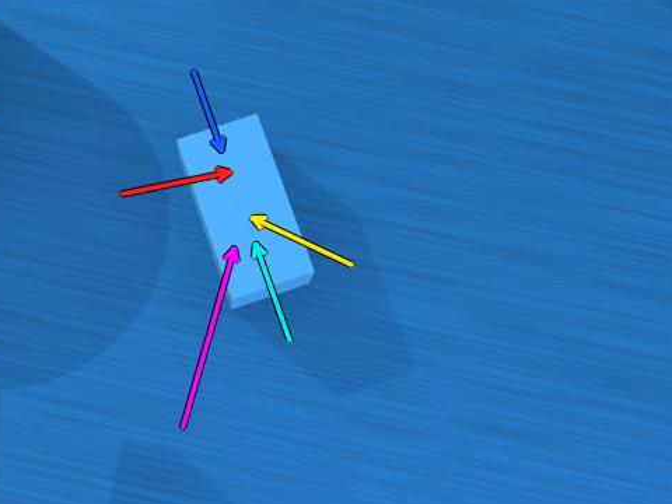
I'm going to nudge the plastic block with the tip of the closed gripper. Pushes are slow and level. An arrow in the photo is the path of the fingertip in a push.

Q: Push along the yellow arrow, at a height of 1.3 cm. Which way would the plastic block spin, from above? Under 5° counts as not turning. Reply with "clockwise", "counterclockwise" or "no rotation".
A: clockwise
